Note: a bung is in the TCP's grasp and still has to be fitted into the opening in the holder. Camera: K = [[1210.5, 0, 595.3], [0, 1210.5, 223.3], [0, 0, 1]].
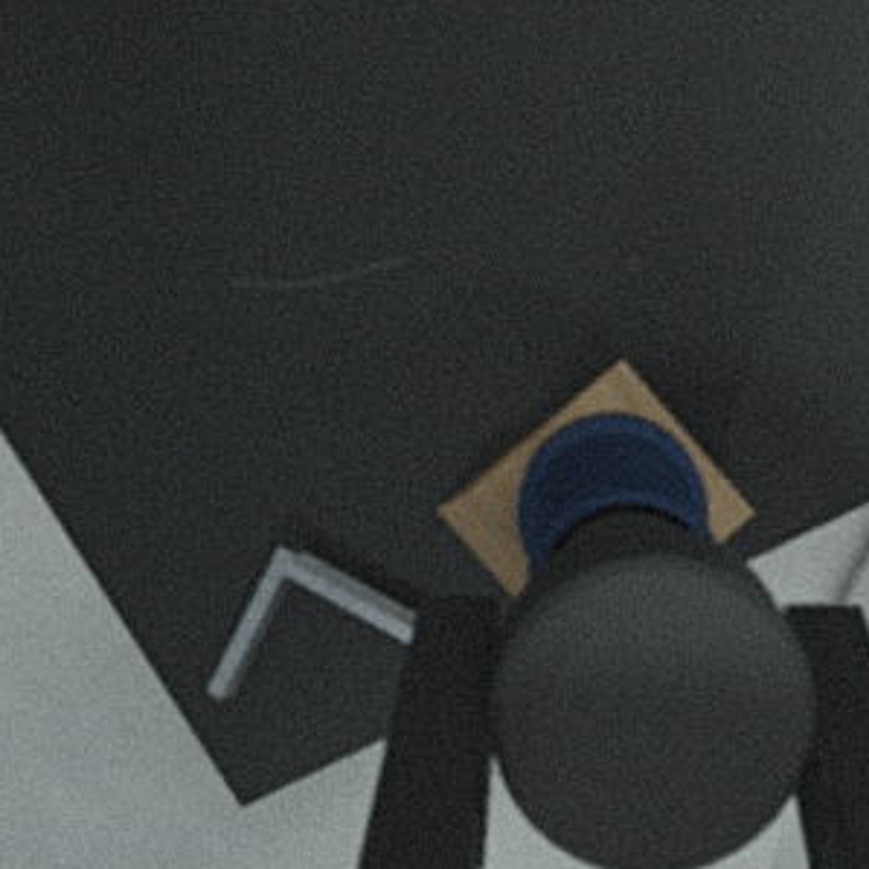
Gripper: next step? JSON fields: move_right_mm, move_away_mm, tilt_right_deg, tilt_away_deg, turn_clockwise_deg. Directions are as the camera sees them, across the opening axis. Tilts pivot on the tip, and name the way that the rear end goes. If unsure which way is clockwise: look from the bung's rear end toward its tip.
{"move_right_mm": -0.1, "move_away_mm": 0.0, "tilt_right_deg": 0, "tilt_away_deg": 0, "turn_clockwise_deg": 0}
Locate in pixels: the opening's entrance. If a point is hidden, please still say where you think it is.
(628, 592)
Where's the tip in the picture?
(629, 593)
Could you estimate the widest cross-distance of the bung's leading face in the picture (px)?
163
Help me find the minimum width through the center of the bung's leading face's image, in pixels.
160
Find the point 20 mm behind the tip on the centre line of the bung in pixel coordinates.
(642, 660)
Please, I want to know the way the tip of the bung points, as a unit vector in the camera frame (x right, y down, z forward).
[-0.04, -0.03, 1.00]
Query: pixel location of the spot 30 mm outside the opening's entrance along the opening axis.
(649, 702)
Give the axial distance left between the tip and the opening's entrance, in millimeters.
0.2
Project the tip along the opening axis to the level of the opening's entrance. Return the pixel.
(629, 592)
